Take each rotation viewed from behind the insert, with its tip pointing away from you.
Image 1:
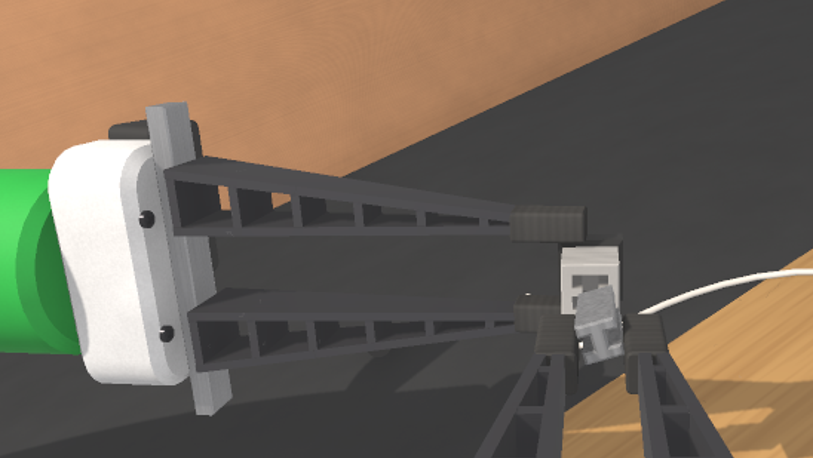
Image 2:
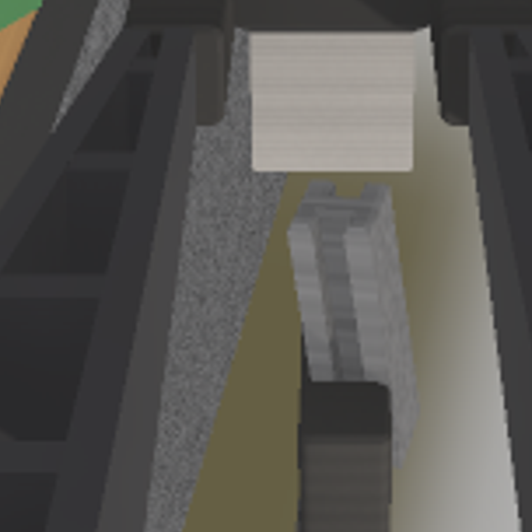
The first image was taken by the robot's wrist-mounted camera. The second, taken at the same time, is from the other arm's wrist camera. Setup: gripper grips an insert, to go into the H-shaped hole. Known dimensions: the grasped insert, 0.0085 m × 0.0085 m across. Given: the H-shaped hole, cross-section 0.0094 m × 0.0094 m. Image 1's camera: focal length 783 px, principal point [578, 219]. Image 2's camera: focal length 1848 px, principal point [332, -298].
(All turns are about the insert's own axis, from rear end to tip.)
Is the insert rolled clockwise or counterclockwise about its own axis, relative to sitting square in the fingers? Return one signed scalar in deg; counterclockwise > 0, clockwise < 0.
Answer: 16
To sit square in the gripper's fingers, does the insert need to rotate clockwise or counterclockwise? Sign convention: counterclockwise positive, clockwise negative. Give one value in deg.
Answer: -16
